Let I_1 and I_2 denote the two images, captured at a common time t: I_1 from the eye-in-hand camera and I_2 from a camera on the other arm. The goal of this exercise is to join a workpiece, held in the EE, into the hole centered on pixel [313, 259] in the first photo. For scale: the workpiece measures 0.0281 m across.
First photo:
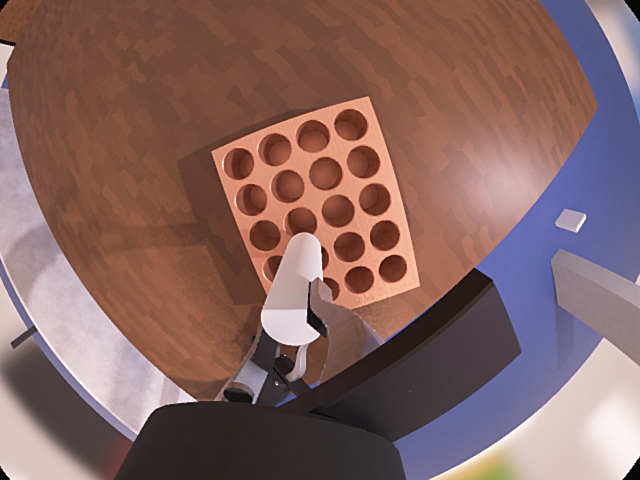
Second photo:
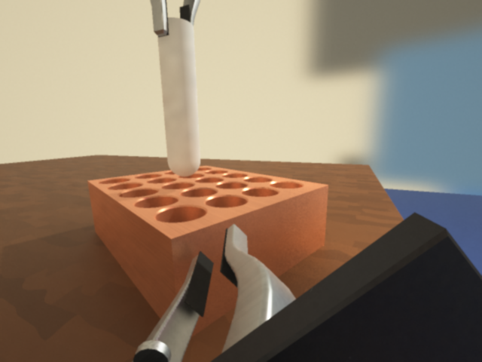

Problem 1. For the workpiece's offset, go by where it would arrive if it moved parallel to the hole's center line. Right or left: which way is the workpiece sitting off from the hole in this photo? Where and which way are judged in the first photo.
left
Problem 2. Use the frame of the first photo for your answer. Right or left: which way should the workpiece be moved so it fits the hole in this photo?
right
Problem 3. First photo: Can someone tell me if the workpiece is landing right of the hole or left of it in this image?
It's landing left of it.
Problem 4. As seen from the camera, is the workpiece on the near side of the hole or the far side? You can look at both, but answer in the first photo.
near
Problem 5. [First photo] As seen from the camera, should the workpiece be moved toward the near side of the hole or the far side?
far
